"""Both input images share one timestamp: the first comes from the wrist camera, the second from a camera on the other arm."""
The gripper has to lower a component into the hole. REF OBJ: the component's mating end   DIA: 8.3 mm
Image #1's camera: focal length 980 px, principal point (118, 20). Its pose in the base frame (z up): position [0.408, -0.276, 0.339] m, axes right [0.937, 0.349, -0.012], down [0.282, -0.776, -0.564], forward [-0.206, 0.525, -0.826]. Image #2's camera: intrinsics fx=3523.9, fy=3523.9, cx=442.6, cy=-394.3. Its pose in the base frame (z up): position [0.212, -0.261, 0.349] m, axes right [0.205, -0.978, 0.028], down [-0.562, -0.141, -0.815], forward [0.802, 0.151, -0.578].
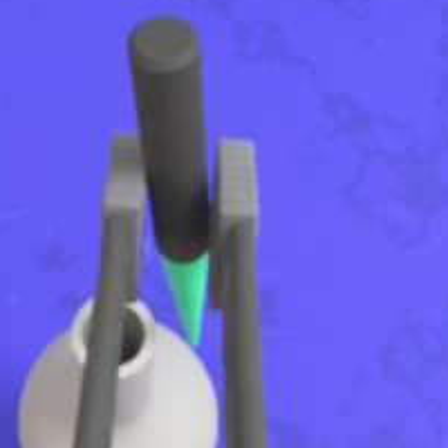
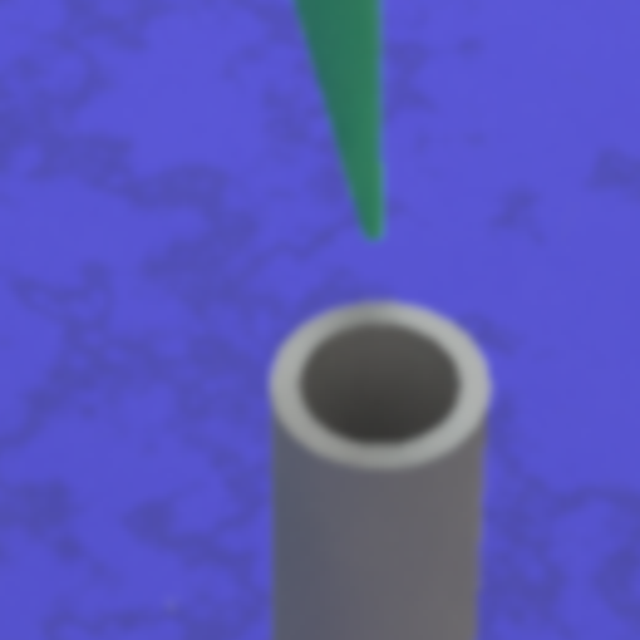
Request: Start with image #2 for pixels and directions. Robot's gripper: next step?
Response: Swing the component's rear end 6° right and 6° to the far side, pivoting on its lower end. Move the component 15.0 mm to the near side. Then guide it straight in.
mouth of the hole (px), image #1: (113, 334)
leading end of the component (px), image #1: (193, 341)
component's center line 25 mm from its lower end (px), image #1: (187, 279)
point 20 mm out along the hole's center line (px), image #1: (111, 299)
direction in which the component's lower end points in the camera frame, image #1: [0.10, 0.66, 0.74]
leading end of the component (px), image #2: (372, 232)
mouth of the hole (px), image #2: (380, 383)
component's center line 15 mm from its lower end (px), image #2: (353, 104)
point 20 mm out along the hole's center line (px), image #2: (385, 186)
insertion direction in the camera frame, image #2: [-0.03, 0.82, 0.58]
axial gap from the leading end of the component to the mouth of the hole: 0.3 mm
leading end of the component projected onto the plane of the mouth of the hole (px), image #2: (372, 235)
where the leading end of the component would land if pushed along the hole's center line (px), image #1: (193, 341)
